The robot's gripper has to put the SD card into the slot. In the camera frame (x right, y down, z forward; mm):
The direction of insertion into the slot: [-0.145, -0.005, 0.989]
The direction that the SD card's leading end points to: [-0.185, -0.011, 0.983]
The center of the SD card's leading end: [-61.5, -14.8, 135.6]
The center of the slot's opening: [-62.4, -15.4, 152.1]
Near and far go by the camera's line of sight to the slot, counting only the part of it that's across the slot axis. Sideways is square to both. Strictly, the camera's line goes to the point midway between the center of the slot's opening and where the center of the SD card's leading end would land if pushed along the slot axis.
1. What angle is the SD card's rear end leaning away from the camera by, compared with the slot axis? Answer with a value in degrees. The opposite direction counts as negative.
-2
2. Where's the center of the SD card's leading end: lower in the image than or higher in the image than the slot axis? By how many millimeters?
Lower, 1.0 mm
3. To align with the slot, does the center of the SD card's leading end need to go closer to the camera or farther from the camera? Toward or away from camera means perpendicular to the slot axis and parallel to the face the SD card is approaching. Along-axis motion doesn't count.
Closer
